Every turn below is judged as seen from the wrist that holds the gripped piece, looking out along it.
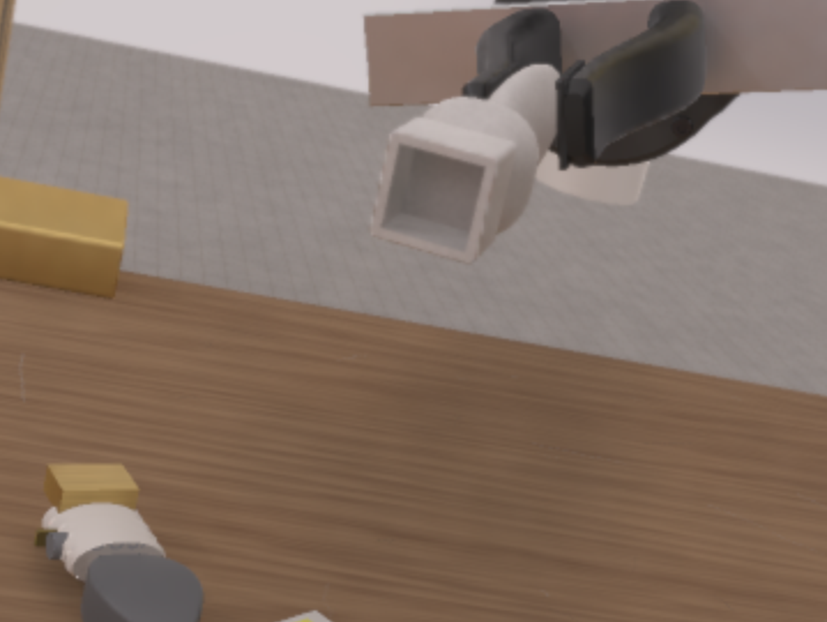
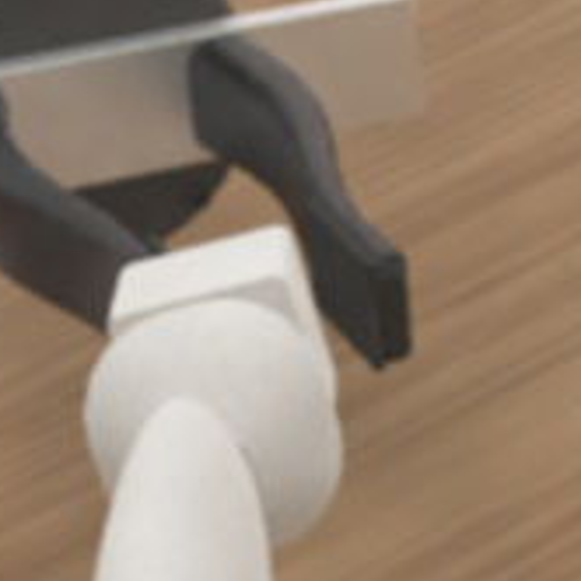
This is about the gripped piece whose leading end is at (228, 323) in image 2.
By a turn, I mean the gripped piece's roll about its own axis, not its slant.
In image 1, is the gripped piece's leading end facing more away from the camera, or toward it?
Toward
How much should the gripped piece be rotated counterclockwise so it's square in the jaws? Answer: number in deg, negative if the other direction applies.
-16
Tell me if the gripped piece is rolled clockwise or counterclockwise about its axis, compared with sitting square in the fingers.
Counterclockwise
